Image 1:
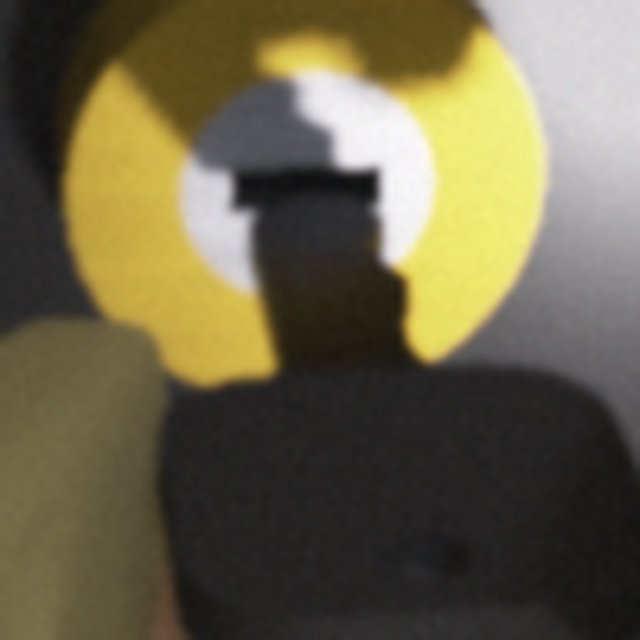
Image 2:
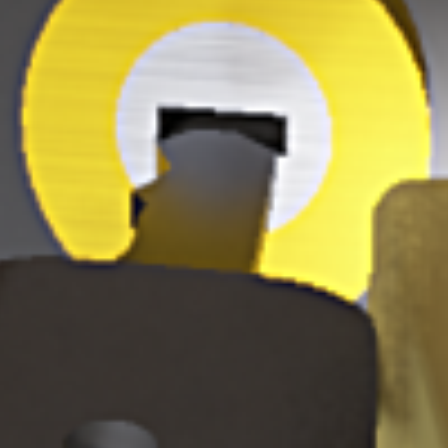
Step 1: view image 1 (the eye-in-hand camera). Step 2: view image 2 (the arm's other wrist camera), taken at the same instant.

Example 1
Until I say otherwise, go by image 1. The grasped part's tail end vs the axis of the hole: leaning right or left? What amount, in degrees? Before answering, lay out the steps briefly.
Leading end at [315, 213]
30 mm back along its center line: [396, 480]
If it were straight, that would be at [396, 481]
The difference has a component of 0.1 px left
At about 21.17 px/mm, that's 0.1 / 21.17 = 0.0 mm
Its tail end leans asin(0.0 / 30) = 0° that way
So: 0°

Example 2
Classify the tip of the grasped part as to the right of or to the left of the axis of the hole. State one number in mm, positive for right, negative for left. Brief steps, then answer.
Leading end at [315, 213], hole at [307, 189]
Gap along the axis ≈ 3.4 mm
Pushed straight in, it lands at [308, 188]
Its miss has a component of 1.3 px right
Scale that way ≈ 17.34 px/mm
Offset = 1.3 / 17.34 = 0.1 mm
So: +0.1

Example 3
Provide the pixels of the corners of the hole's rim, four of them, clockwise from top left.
[229, 169], [385, 163], [383, 208], [228, 214]

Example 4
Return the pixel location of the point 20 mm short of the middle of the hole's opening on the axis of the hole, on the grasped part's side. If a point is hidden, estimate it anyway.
[355, 350]

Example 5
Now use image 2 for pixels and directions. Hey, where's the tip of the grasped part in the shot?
[215, 148]

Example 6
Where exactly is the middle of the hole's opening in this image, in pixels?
[222, 130]

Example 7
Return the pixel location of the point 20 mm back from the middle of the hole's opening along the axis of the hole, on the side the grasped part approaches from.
[182, 255]

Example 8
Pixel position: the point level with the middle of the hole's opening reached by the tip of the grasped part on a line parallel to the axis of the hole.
[221, 130]

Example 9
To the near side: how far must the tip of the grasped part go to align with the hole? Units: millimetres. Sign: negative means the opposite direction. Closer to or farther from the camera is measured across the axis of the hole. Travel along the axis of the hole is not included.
0.0
